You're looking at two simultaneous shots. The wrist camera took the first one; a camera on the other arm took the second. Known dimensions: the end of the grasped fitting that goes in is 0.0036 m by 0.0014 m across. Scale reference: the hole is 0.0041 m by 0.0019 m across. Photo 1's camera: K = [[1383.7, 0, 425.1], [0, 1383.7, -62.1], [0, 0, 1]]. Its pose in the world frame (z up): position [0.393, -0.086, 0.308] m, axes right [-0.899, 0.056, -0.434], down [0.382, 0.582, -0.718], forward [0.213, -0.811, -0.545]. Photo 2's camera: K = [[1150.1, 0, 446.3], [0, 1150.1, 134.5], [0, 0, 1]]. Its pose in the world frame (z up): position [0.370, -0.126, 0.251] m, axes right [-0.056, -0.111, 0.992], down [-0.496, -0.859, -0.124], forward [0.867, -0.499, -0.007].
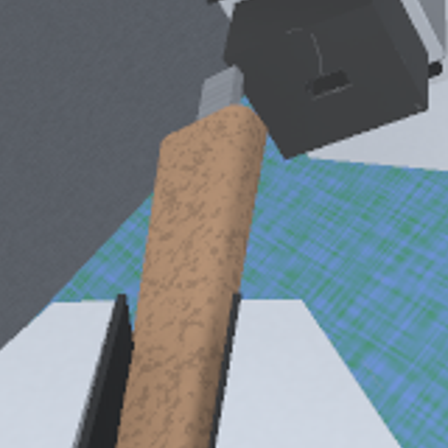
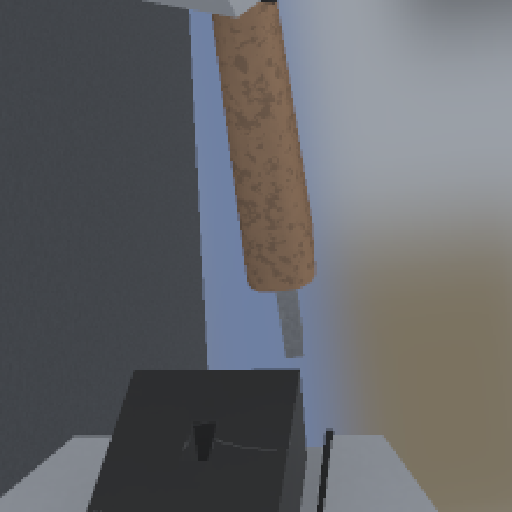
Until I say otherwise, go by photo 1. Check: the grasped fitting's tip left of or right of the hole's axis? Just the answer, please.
Left
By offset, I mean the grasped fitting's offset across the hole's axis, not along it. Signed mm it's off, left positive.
10 mm
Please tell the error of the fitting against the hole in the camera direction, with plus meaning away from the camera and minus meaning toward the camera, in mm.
-1 mm
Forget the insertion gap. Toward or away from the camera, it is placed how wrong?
Too much toward the camera
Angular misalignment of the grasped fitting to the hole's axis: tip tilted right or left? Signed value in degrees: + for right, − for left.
-1
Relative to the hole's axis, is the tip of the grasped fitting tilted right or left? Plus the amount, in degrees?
Left, 1 degree
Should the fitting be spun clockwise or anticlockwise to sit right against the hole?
clockwise
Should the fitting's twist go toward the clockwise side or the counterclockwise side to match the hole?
clockwise
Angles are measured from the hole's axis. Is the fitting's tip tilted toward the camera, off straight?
Yes.
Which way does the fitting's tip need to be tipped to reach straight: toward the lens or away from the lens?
Away from the lens, by 3°.
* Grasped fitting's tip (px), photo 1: (224, 77)
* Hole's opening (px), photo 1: (327, 84)
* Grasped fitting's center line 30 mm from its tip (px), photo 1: (183, 325)
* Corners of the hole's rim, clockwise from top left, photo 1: (303, 84), (341, 70), (350, 84), (312, 98)
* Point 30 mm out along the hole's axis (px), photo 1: (305, 311)
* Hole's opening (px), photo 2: (200, 439)
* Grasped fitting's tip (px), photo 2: (294, 344)
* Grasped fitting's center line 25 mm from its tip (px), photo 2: (253, 61)
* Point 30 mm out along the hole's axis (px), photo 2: (150, 85)
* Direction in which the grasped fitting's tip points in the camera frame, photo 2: [0.05, 0.87, 0.49]
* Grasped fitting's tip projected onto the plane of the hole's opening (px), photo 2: (296, 373)
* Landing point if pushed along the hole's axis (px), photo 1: (228, 58)
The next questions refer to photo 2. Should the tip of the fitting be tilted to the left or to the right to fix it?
The tip should be tilted to the left.
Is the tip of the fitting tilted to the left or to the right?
The tip is tilted to the right.
